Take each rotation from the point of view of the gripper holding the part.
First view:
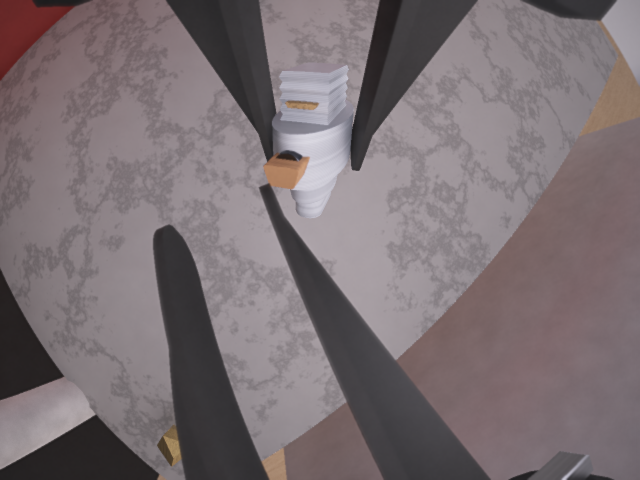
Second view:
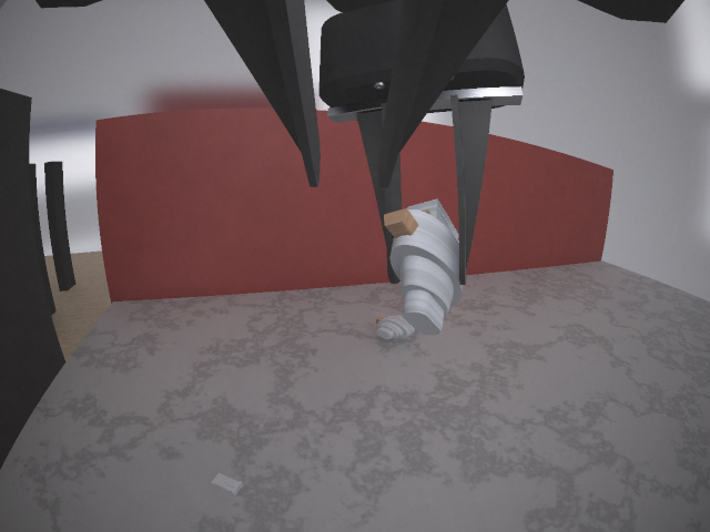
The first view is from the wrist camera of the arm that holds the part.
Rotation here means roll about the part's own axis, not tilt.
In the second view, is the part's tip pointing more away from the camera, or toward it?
Toward
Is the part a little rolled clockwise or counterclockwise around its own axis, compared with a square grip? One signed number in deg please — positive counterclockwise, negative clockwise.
-17
